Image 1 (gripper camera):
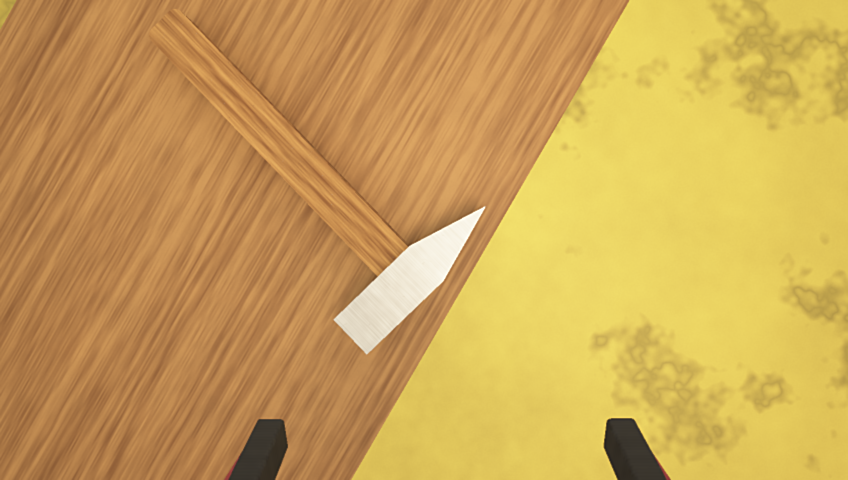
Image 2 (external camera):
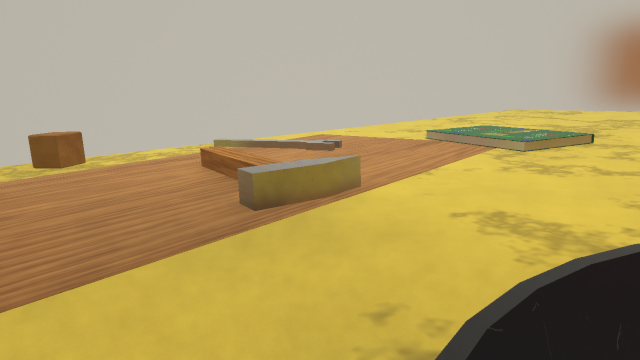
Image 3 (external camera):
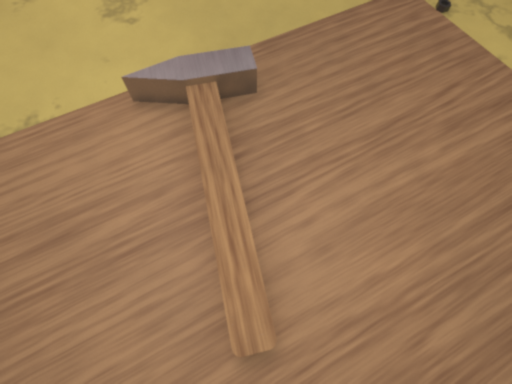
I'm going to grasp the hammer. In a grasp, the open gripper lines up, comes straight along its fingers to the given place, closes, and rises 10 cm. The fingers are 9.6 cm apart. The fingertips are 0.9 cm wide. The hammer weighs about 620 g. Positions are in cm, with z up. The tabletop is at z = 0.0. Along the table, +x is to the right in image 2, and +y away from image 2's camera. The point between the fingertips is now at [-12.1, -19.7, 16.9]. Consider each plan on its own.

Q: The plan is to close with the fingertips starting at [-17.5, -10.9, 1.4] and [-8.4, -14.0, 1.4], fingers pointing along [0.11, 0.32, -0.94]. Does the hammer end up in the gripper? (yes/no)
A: no

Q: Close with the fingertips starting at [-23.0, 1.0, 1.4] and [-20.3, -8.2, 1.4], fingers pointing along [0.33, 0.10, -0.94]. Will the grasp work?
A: No
